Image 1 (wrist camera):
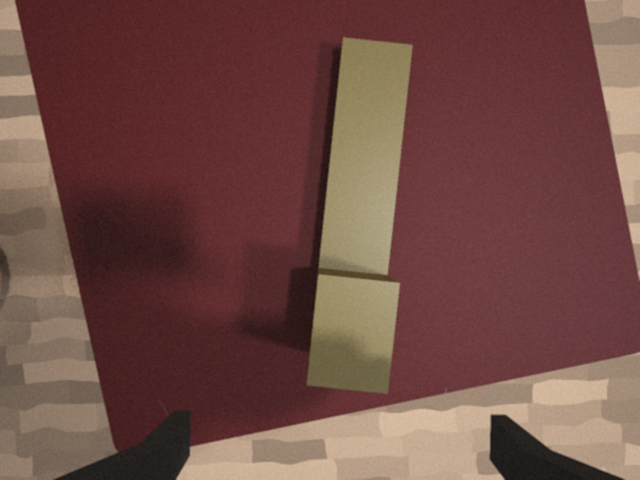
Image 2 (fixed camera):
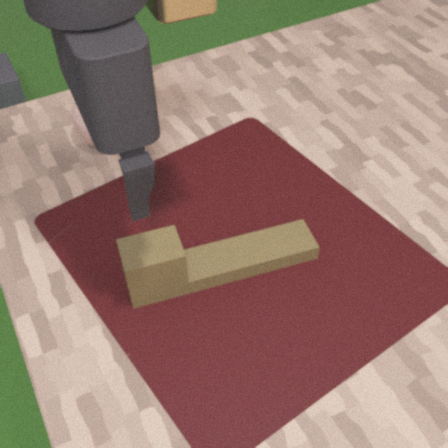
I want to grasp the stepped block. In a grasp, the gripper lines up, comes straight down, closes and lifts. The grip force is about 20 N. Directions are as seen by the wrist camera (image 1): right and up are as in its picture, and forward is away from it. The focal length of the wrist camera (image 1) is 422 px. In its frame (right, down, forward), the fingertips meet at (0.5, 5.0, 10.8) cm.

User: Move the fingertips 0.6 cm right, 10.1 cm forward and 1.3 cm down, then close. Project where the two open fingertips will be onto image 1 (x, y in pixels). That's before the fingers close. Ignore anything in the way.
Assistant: (264, 365) and (419, 367)

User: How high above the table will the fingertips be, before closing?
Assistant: 1.4 cm

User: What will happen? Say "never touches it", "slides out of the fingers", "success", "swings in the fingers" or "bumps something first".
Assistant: success
